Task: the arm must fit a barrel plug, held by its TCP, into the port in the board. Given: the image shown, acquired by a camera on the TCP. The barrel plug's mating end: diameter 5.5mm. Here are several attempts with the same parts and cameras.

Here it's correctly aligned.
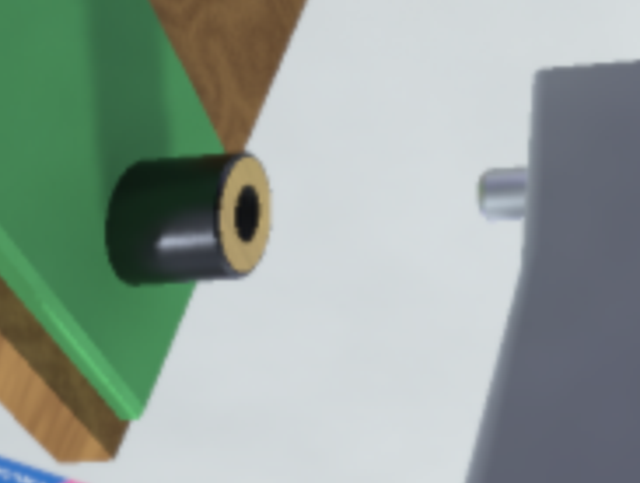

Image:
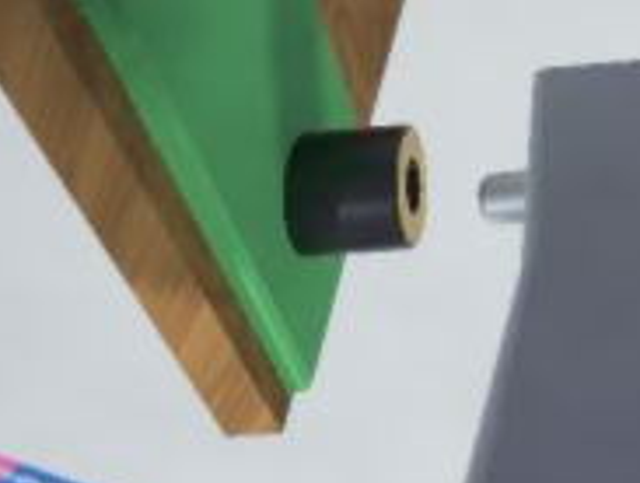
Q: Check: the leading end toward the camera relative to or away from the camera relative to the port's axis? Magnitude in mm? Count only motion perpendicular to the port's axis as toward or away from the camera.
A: 0 mm

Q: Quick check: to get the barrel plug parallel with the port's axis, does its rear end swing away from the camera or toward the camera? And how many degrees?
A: away, 2 degrees
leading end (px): (482, 200)
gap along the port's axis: 8 mm

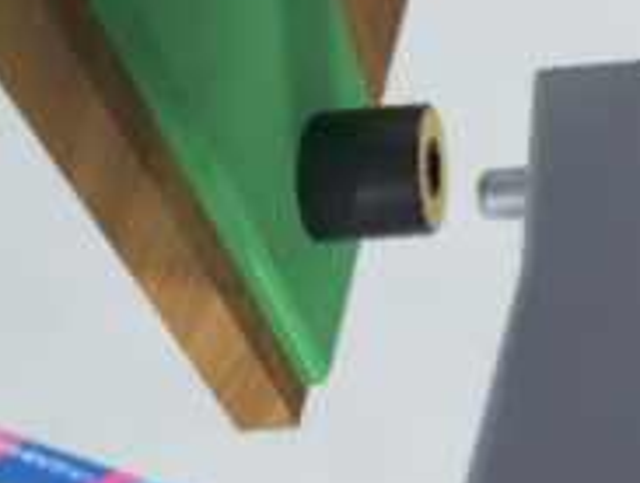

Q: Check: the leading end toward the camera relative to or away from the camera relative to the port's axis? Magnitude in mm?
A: away, 5 mm

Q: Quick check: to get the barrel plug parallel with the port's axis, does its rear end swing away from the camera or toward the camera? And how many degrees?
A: 0 degrees
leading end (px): (480, 195)
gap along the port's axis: 4 mm

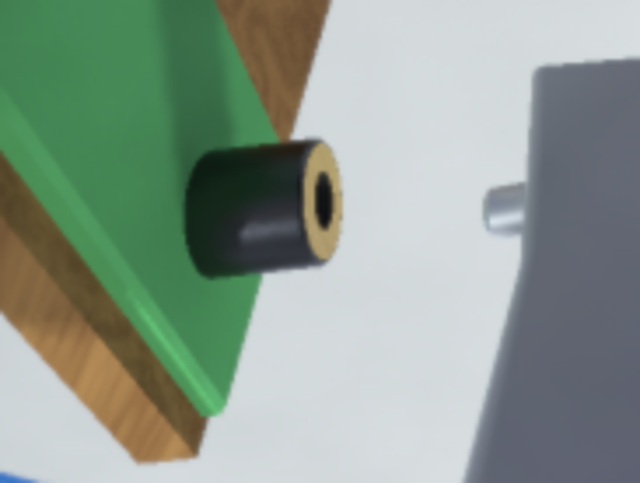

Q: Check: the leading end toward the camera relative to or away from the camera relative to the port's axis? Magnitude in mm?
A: away, 3 mm

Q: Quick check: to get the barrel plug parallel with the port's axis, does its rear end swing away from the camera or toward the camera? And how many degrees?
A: away, 5 degrees
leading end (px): (487, 215)
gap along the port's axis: 17 mm

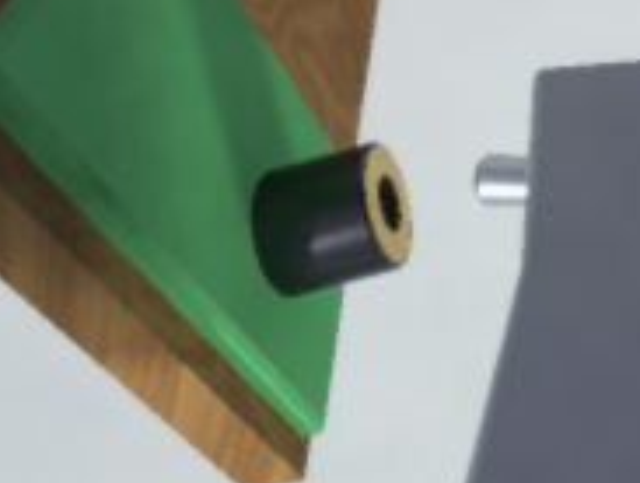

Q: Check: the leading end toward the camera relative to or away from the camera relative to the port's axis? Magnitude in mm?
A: away, 5 mm

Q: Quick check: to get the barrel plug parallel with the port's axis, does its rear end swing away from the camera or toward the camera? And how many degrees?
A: away, 3 degrees
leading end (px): (479, 179)
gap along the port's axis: 9 mm

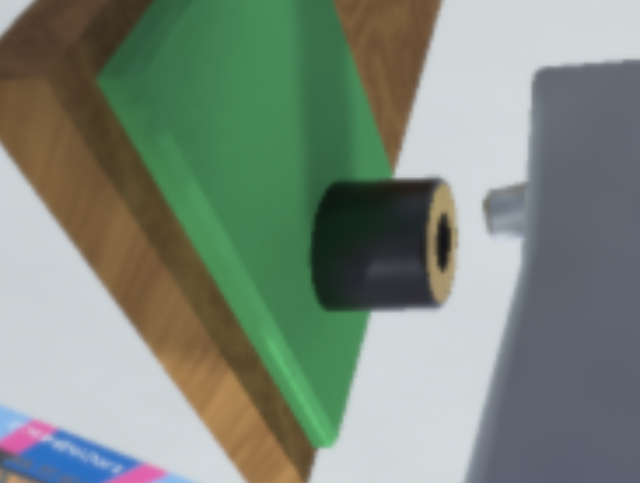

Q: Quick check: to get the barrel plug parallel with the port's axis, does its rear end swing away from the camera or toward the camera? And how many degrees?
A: toward, 2 degrees
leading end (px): (487, 217)
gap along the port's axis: 5 mm

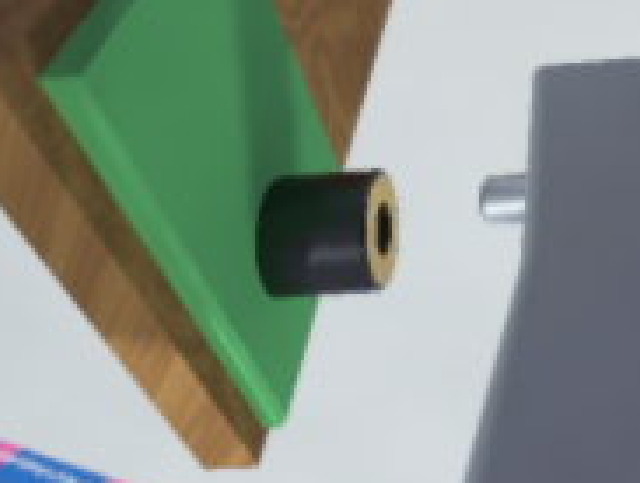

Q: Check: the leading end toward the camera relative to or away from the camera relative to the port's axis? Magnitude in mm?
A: toward, 3 mm

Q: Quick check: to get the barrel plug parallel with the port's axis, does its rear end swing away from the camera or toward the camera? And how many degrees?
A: away, 6 degrees
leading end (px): (483, 202)
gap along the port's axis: 12 mm

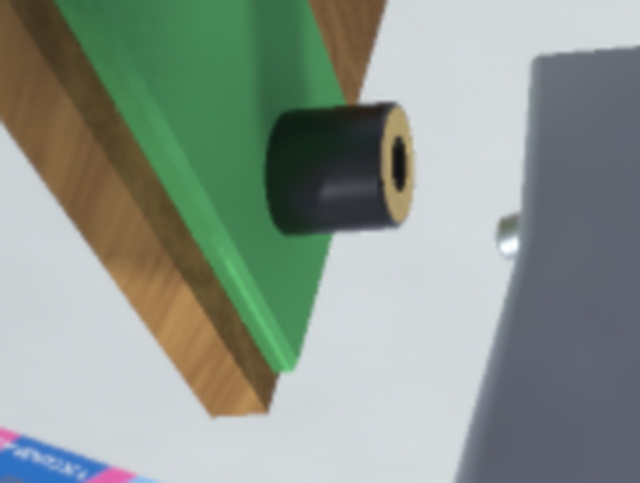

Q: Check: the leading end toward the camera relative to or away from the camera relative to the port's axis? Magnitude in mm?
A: away, 7 mm

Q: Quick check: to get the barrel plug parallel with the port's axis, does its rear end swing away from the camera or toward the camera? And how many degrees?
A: away, 15 degrees
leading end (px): (503, 243)
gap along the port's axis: 10 mm
